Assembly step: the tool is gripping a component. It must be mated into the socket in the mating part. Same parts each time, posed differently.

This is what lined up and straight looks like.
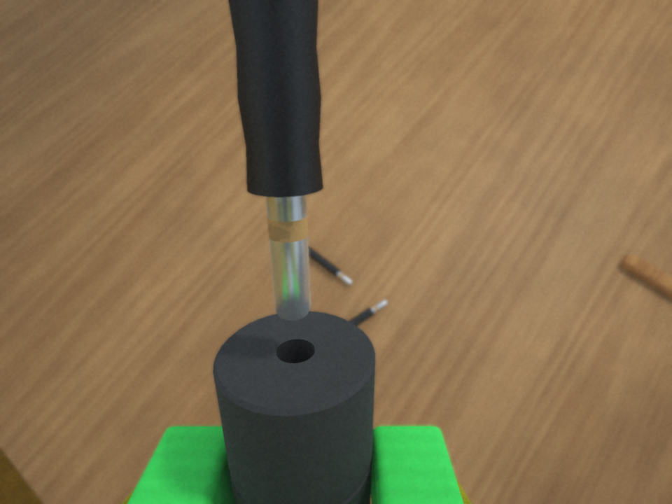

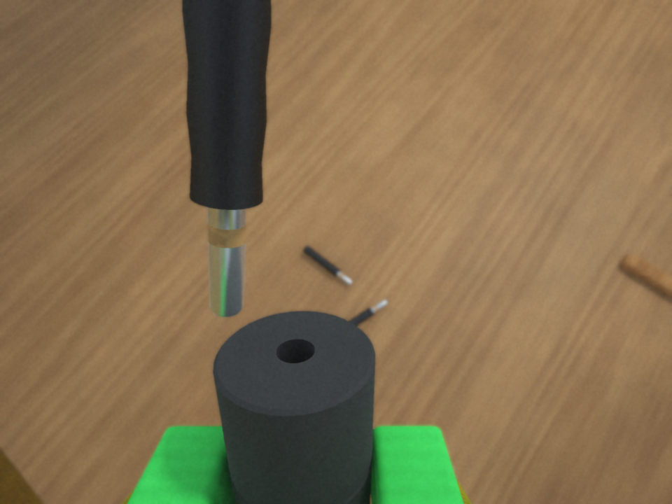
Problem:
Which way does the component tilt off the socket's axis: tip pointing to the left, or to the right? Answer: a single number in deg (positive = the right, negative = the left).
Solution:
-7
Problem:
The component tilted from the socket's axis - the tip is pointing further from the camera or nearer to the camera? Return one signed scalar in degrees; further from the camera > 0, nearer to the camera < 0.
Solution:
5
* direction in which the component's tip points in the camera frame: [-0.13, 0.90, 0.43]
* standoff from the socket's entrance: 4 mm

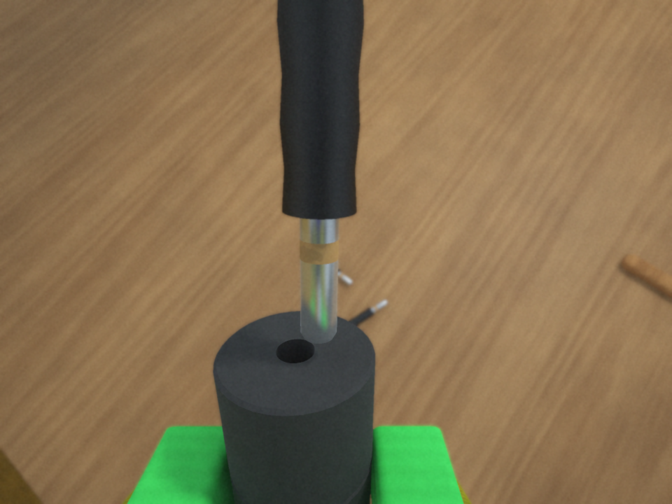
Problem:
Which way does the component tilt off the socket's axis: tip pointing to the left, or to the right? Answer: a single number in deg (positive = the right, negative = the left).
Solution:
-2
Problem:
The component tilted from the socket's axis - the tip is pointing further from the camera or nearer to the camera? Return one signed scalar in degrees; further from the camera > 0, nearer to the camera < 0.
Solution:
-4
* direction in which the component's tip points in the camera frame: [-0.02, 0.95, 0.32]
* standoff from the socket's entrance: 3 mm

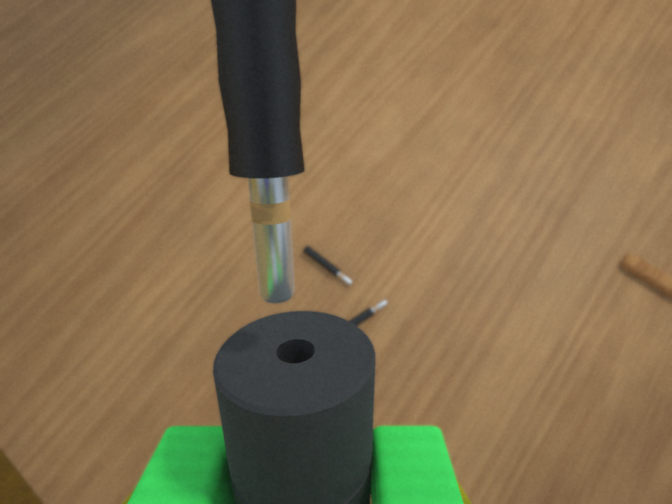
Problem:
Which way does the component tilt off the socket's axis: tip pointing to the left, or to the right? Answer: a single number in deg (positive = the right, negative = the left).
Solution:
0
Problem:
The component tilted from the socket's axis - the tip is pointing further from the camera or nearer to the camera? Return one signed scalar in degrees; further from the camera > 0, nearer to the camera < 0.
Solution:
0
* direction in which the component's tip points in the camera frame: [0.01, 0.93, 0.38]
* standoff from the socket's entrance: 6 mm

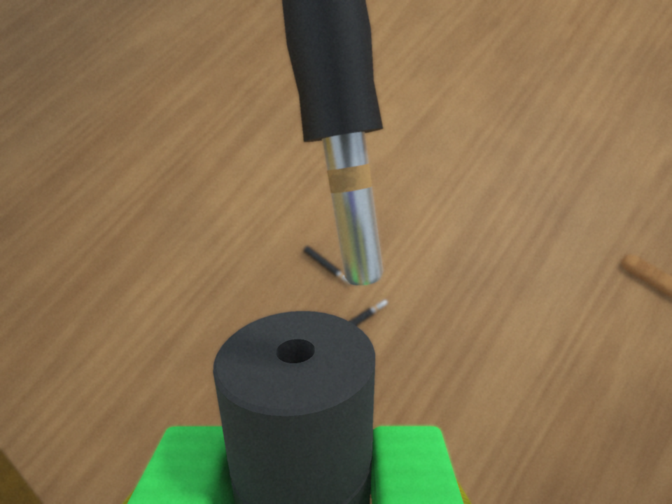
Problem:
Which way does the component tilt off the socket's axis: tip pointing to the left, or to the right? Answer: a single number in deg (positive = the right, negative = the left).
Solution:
8
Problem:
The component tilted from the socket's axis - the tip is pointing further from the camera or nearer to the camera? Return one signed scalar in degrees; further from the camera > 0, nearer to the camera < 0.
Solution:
-8
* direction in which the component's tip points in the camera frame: [0.16, 0.96, 0.24]
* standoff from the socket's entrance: 10 mm

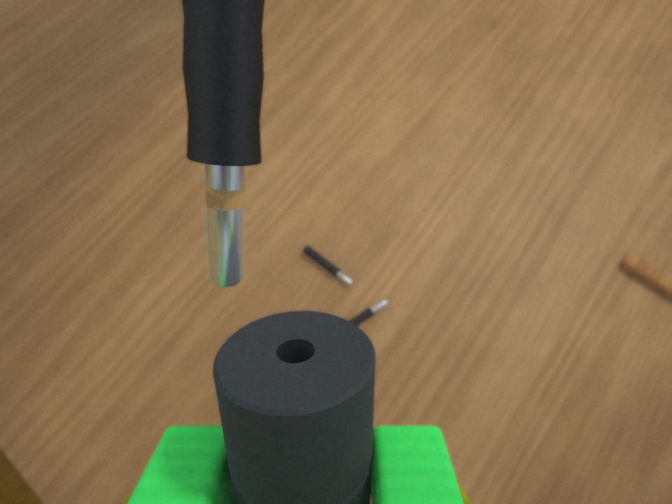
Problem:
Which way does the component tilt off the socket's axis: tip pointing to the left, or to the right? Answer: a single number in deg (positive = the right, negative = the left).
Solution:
-6
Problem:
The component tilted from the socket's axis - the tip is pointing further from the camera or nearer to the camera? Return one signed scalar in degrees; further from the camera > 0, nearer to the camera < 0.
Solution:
2
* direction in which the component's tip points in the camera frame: [-0.10, 0.92, 0.38]
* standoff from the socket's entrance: 7 mm

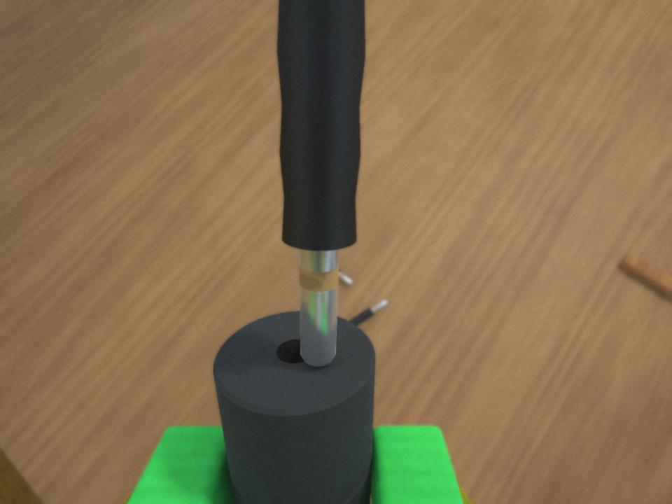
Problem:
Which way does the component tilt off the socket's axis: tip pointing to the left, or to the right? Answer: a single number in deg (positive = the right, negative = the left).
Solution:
-2
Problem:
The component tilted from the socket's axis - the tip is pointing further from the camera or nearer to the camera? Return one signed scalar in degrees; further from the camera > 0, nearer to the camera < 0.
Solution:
-1
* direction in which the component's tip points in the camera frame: [-0.03, 0.94, 0.35]
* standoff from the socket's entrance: 0 mm

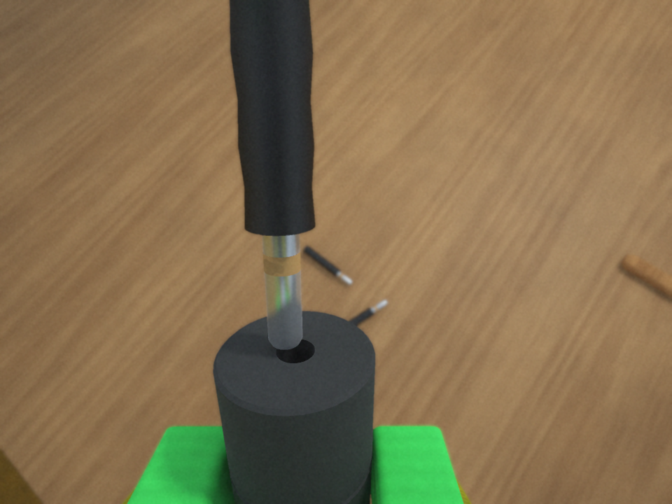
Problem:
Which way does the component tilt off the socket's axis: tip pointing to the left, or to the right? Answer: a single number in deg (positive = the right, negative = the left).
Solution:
-1
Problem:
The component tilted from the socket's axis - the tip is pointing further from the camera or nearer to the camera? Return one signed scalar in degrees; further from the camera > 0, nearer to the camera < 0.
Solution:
-3
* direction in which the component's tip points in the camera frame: [0.00, 0.94, 0.33]
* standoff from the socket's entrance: 1 mm
